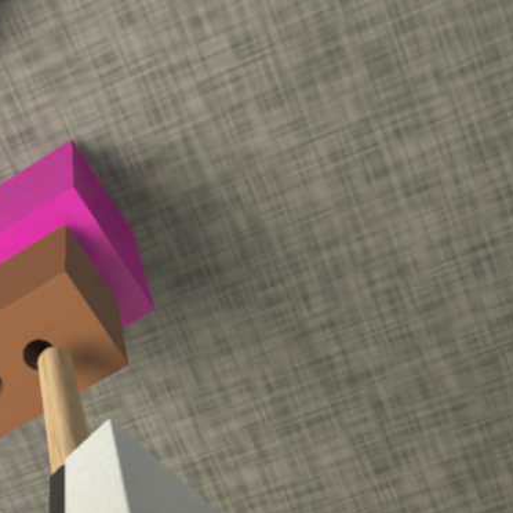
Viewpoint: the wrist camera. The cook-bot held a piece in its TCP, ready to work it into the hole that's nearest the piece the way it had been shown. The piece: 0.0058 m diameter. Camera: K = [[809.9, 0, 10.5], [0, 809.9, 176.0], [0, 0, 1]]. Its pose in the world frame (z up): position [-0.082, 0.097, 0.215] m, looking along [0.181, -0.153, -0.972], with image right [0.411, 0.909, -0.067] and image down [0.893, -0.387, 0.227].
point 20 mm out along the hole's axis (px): [35, 413]
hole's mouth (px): [39, 355]
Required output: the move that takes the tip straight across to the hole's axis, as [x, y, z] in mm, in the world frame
[-0.1, -3.0, 0.0]
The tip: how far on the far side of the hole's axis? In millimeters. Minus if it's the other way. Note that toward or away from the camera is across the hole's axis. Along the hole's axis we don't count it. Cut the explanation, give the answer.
-1
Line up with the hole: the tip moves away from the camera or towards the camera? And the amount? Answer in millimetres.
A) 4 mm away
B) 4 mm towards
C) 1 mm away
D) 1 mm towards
C
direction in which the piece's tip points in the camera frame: [-0.02, -0.16, 0.99]
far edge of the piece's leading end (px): [54, 376]
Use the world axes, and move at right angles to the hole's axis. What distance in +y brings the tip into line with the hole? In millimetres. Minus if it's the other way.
-3
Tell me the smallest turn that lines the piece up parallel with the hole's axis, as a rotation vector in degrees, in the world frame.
[6, 1, 0]
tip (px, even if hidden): [55, 362]
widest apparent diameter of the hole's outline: 34 px
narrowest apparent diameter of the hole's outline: 31 px
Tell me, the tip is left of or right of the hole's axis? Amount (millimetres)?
right, 3 mm
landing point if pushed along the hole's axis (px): [55, 349]
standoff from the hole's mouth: 5 mm
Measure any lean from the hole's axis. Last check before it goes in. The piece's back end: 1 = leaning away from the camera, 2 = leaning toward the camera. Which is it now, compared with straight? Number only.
2
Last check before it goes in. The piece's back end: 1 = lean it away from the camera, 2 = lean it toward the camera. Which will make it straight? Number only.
1
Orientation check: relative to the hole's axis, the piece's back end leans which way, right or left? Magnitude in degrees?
right, 5°
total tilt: 6°
